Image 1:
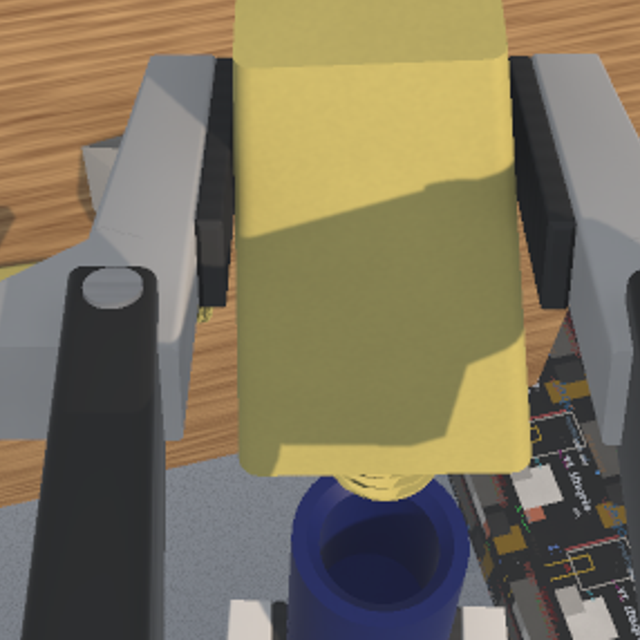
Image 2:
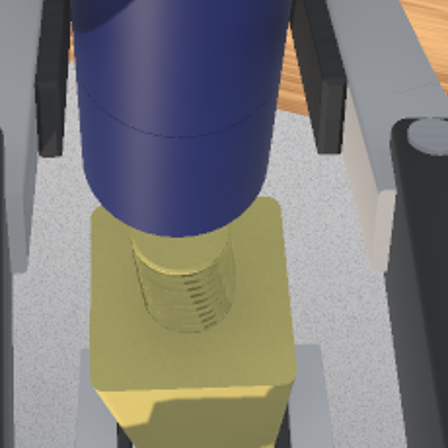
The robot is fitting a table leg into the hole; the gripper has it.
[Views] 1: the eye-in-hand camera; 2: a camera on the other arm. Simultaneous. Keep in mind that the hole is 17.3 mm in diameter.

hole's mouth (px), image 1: (380, 539)
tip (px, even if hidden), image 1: (383, 448)
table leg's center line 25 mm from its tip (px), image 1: (379, 341)
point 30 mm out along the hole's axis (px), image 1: (396, 434)
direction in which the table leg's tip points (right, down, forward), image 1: [0.09, 0.70, 0.71]
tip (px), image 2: (179, 225)
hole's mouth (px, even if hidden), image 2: (174, 153)
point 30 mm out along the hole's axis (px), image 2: (171, 254)
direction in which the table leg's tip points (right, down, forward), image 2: [-0.12, -0.63, -0.77]
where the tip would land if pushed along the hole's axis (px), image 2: (182, 143)
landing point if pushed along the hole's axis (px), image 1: (372, 529)

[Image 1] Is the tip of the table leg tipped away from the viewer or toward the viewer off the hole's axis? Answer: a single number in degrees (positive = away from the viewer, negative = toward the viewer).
0

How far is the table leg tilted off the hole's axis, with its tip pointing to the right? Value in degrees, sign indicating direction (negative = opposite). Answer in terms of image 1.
+5

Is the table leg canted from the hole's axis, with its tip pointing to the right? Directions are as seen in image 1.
yes

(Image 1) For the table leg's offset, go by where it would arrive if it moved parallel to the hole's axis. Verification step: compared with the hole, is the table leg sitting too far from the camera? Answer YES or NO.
YES
